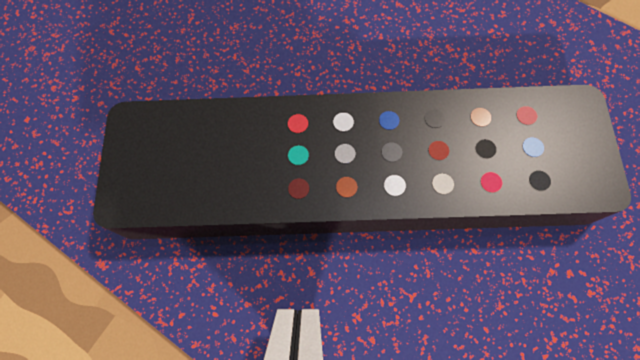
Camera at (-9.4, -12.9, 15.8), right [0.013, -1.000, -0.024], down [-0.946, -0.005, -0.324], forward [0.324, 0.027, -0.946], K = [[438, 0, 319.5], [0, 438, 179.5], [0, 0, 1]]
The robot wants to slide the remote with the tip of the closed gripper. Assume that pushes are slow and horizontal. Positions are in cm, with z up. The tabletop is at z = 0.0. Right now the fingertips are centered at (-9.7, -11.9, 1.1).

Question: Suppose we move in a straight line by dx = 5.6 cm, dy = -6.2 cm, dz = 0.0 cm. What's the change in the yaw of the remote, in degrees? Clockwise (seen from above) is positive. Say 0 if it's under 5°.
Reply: -15
